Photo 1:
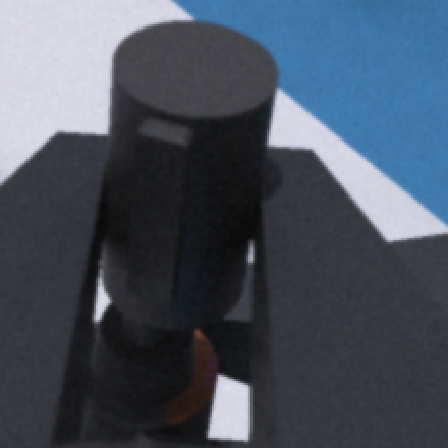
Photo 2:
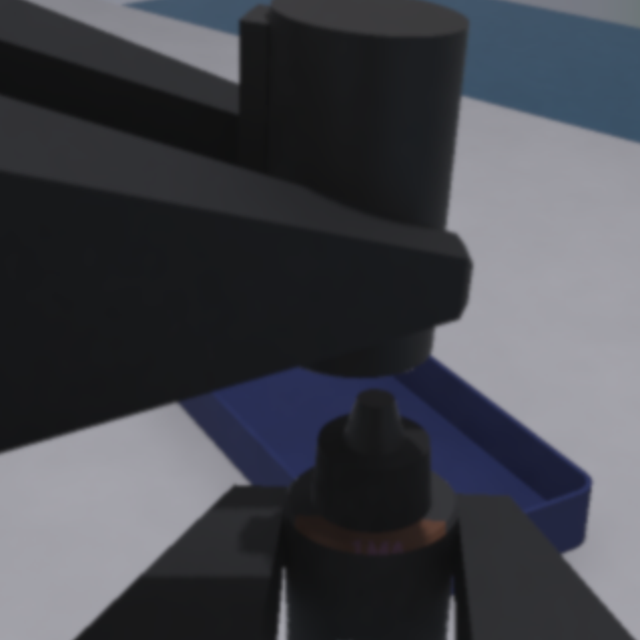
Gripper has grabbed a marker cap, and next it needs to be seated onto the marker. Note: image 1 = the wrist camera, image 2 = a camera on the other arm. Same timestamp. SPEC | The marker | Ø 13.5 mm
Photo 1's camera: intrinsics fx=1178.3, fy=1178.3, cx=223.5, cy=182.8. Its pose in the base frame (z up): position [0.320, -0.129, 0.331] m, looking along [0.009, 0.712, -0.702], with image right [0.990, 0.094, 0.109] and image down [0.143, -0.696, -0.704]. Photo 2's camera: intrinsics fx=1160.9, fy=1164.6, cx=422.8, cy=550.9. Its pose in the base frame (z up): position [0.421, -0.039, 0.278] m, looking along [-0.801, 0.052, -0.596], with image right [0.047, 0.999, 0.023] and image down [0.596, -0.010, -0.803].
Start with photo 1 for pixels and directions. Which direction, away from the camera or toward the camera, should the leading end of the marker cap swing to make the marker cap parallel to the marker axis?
away
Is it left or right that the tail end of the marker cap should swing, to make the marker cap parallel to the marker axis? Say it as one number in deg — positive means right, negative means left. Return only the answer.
0
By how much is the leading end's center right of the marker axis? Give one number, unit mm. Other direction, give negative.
+2.4
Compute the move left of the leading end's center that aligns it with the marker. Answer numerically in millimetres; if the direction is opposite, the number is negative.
+2.4
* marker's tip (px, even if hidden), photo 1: (150,300)
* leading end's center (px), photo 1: (172,278)
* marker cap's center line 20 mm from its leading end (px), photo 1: (187,144)
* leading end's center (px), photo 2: (348,340)
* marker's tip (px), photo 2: (375,397)
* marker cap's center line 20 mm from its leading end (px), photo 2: (362,133)
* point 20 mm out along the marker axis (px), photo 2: (382,210)
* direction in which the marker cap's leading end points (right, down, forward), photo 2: [-0.10, 0.81, 0.58]
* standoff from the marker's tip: 7.8 mm
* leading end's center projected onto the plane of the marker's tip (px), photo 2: (347,409)
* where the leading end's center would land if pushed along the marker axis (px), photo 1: (167,321)
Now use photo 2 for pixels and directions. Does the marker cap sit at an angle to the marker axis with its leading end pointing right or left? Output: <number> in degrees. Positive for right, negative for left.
-2
